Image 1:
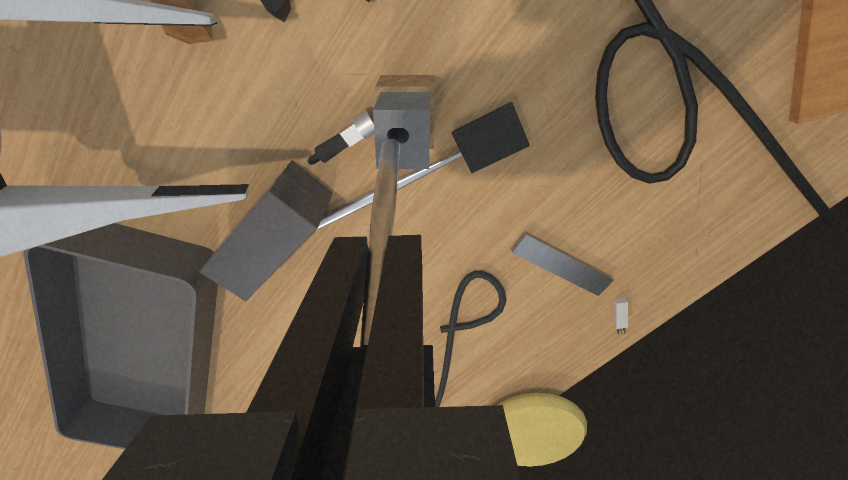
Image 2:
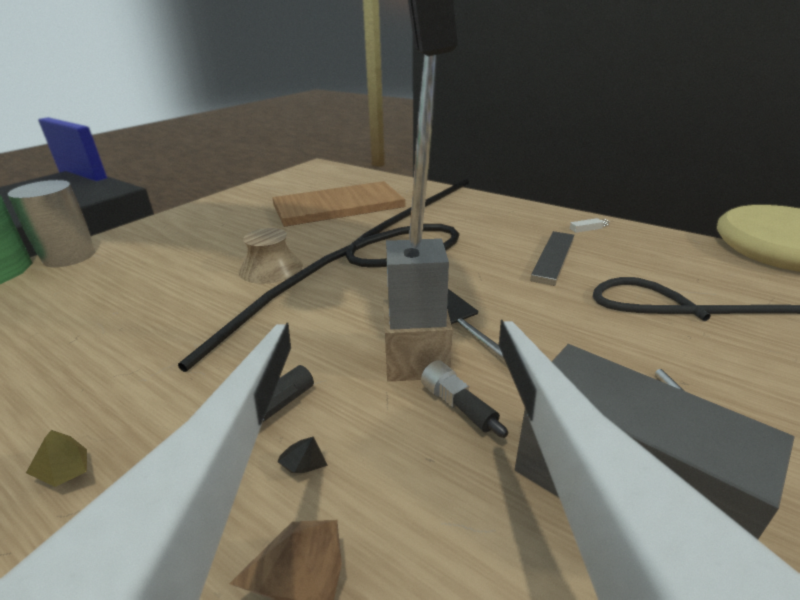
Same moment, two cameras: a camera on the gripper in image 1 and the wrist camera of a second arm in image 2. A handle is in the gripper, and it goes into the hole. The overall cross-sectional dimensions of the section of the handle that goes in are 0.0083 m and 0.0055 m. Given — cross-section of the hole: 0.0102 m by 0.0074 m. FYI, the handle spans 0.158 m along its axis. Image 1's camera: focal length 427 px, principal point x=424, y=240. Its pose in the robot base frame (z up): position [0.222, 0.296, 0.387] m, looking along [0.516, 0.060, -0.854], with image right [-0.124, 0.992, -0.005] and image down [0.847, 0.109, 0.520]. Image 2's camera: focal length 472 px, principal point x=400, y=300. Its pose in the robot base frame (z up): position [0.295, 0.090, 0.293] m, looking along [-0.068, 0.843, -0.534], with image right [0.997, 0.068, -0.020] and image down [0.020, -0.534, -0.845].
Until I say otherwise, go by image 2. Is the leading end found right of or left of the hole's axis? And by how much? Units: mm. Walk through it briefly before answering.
Leading end at x=414, y=245, hole at x=411, y=252
Gap along the axis ≈ 5.0 mm
Pushed straight in, it lands at x=414, y=255
Its miss has a component of 3.3 px right
Scale that way ≈ 2.12 px/mm
Offset = 3.3 / 2.12 = 1.6 mm
=> Right, 1.6 mm
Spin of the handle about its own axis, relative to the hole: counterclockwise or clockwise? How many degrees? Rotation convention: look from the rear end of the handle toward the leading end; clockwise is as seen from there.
Counterclockwise, 2°
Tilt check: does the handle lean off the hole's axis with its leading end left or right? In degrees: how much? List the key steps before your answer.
Leading end at x=414, y=245
50 mm back along its center line: x=424, y=133
If it were straight, that would be at x=414, y=134
The difference has a component of 9.8 px right
At about 2.45 px/mm, that's 9.8 / 2.45 = 4.0 mm
Its rear end leans asin(4.0 / 50) = 5° that way, so its leading end points left
=> Left, 5°
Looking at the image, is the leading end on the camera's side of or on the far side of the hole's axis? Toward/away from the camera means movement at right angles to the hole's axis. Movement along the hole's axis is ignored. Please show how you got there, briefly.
Image 2: leading end at x=414, y=245, hole at x=411, y=252
Image 1: leading end at x=391, y=142, hole at x=398, y=135
Let g be the gap along the axis, d the offset away from image 2's camera, and s the offset to the right in image 2
s ≈ 1.6 mm
In image 2 it looks 3.3 mm out along the axis: 0.89 g + 0.45 d = 3.3
In image 1 it looks -2.4 mm across the axis (right is positive): 0.99 d + 0.13 s = -2.4
Solving: g = 5.0 mm, d = -2.6 mm
=> Camera's side
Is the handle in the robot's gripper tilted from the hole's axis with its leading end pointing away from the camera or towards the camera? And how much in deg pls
Towards, 2°
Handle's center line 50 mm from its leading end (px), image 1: x=384, y=198
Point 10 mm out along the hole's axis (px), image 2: x=411, y=233
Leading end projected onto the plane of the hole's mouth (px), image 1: x=392, y=138
